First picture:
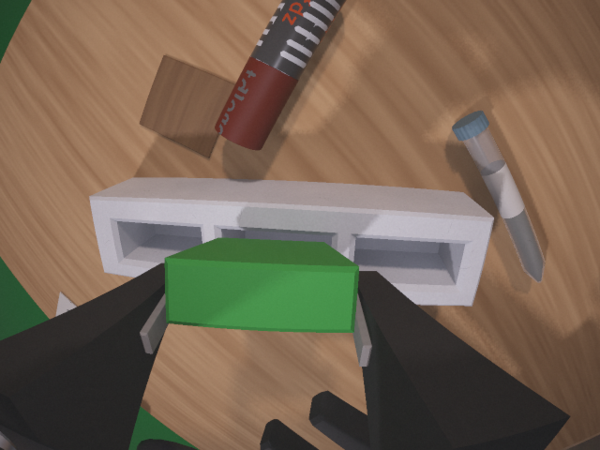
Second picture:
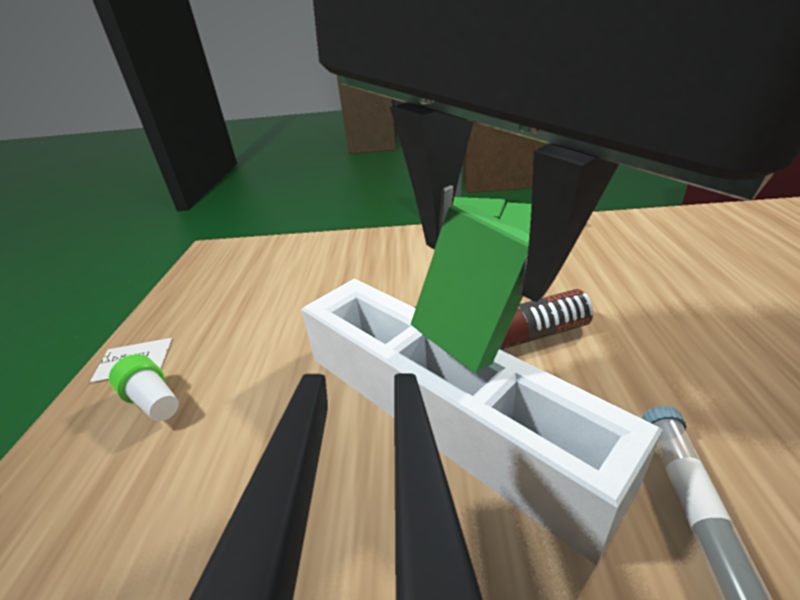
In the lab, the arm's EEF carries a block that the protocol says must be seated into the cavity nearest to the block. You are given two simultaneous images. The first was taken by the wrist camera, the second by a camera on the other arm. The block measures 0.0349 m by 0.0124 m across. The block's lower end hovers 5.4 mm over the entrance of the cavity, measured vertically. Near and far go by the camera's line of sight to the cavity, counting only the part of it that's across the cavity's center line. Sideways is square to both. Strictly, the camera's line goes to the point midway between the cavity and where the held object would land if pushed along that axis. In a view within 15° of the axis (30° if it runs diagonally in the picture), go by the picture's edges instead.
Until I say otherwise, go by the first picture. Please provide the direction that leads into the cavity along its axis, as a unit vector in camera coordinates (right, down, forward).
[0.13, -0.35, 0.93]
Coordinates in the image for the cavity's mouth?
(274,256)
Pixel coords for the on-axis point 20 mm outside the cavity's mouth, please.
(260,285)
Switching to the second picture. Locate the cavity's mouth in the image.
(446,358)
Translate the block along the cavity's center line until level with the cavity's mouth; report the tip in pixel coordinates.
(449,355)
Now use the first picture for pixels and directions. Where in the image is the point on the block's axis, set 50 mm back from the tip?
(260,294)
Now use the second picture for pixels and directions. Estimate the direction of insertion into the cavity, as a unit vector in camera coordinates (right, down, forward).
[0.08, 0.82, 0.56]
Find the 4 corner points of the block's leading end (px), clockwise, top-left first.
(412,326), (428,321), (488,365), (473,372)
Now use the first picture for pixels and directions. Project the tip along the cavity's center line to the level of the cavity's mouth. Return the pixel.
(273,251)
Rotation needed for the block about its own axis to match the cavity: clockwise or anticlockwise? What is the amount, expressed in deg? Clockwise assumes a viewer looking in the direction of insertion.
Anticlockwise, 1 degree
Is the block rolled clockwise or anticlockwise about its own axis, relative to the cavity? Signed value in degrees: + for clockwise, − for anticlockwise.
1
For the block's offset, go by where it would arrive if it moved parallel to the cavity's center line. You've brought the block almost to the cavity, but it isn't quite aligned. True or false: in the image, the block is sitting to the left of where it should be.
True
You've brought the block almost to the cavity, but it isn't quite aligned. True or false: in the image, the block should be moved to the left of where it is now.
False
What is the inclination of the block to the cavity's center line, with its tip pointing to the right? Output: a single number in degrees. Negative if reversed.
-2
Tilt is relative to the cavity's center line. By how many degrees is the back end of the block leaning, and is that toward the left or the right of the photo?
2°, toward the right.
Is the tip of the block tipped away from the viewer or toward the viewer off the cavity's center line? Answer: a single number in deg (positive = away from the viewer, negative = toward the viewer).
21
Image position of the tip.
(270,258)
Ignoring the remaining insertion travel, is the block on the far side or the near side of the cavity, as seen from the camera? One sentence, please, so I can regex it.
It is on the near side.
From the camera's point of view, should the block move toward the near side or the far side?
Toward the far side.
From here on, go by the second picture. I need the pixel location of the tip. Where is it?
(449,345)
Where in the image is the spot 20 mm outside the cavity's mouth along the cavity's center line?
(445,319)
